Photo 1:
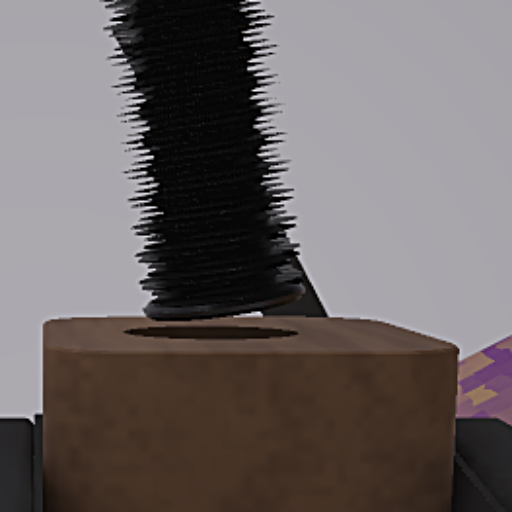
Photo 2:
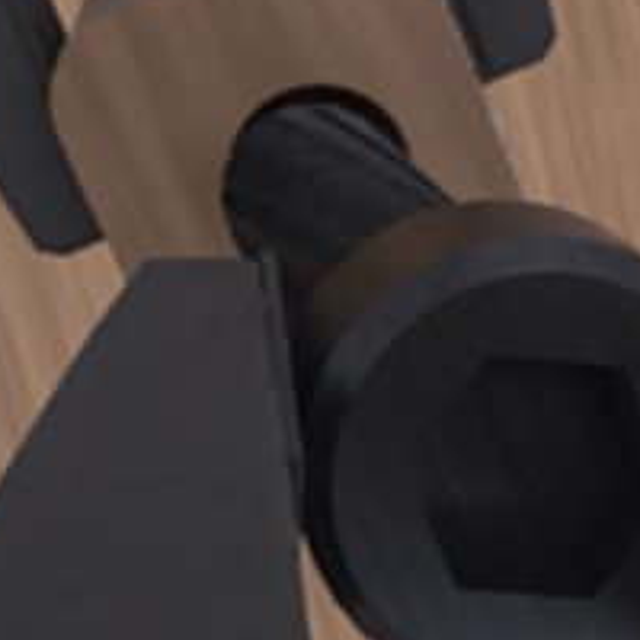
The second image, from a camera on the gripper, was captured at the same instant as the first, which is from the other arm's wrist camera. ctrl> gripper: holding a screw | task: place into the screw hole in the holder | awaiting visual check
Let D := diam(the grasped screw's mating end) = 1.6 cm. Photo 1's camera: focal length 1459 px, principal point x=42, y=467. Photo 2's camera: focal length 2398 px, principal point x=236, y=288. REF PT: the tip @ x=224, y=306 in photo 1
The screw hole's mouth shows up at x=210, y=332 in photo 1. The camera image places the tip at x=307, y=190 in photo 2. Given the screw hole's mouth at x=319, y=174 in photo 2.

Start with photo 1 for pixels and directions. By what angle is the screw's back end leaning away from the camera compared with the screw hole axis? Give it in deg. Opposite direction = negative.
-4
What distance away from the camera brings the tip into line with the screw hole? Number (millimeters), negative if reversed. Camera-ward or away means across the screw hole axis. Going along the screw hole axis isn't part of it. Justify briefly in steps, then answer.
Photo 1: tip at x=224, y=306, screw hole at x=210, y=332
Photo 2: tip at x=307, y=190, screw hole at x=319, y=174
Let g be the gap along the axis, d the offset away from photo 1's camera, and s the offset to the right in photo 1
s ≈ 1.3 mm
In photo 1 it looks 2.5 mm out along the axis: 1.0 g + 0.08 d = 2.5
In photo 2 it looks 1.3 mm out along the axis: 0.26 g + 0.94 d + 0.22 s = 1.3
Solving: g = 2.5 mm, d = 0.4 mm
Answer: -0.4
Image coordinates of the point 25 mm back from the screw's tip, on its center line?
x=190, y=39
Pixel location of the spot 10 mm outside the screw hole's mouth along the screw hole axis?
x=212, y=226
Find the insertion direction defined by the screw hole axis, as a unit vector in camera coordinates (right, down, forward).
[0.00, 0.99, 0.17]
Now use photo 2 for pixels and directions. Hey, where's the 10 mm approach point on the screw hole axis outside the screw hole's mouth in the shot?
x=321, y=205
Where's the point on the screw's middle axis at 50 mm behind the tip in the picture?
x=402, y=308
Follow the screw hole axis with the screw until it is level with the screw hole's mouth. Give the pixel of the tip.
x=306, y=183
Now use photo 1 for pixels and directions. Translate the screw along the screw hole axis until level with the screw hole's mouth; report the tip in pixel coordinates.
x=223, y=332
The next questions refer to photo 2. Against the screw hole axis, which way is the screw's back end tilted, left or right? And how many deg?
Right, 7°
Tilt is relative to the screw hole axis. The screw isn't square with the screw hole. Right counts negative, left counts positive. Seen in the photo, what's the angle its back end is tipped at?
-7°
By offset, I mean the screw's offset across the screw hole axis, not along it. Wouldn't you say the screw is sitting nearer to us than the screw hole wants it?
No
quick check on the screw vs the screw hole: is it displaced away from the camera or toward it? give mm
away from the camera, 0.7 mm
